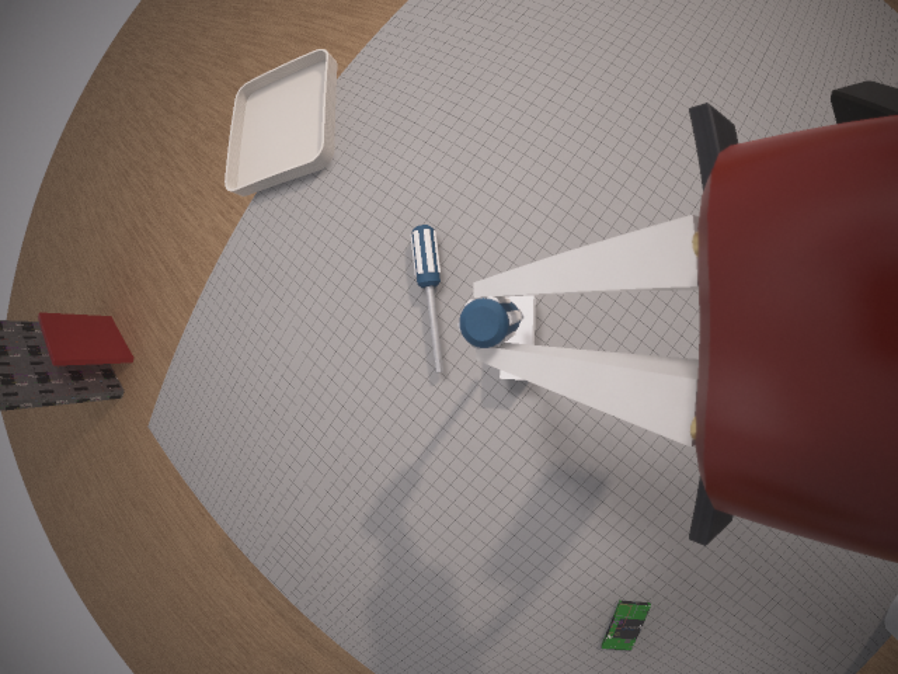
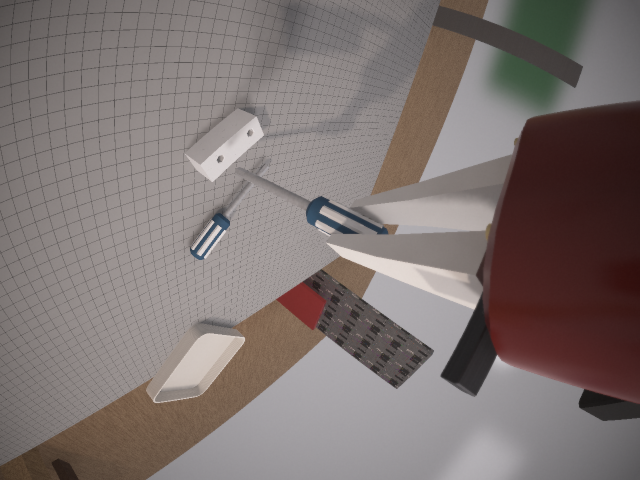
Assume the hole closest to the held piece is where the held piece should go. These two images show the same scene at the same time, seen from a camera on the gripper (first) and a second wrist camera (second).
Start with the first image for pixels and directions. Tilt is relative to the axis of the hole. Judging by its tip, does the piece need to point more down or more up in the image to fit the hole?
down
